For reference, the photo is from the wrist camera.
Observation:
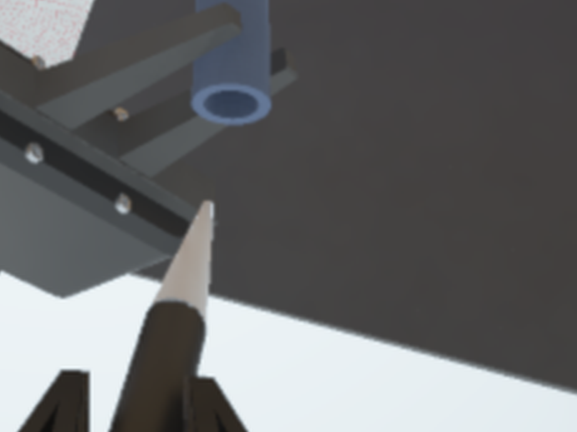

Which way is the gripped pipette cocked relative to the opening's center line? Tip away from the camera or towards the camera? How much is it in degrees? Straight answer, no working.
31 degrees away
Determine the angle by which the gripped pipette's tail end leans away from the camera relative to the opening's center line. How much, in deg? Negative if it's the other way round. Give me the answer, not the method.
-31
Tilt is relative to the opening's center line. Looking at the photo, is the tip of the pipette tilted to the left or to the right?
To the right.
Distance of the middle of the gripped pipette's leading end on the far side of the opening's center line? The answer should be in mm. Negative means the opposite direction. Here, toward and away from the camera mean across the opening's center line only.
7.7
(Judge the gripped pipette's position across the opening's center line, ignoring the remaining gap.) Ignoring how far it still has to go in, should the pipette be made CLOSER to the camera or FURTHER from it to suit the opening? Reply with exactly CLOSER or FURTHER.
CLOSER
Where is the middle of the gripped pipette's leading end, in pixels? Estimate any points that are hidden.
[208, 204]
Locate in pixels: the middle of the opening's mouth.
[231, 104]
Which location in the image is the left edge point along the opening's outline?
[203, 103]
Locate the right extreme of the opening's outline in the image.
[259, 105]
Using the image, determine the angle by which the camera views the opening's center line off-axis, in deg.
59
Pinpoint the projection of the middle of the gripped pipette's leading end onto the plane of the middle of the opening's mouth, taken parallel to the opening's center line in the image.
[209, 120]
